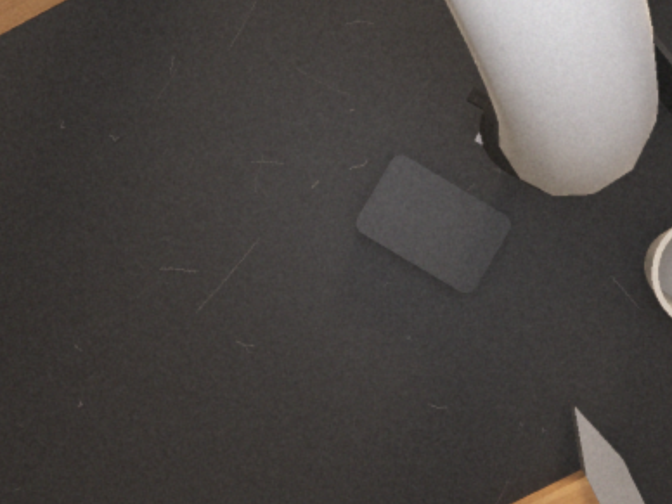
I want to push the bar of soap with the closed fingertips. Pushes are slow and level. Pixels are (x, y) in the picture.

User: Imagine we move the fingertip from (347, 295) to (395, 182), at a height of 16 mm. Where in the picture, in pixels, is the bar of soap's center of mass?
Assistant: (432, 223)

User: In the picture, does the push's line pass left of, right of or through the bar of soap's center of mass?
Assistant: Left of it

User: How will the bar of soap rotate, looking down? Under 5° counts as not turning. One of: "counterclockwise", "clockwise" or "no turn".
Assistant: clockwise
